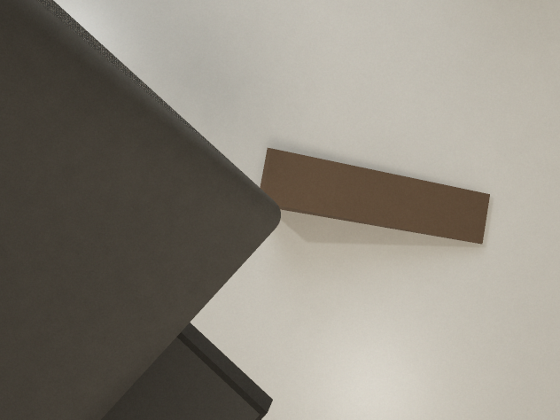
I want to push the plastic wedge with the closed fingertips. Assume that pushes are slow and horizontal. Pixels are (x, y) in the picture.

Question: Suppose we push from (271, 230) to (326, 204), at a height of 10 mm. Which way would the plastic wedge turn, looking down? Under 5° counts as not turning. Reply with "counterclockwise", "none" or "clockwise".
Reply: clockwise
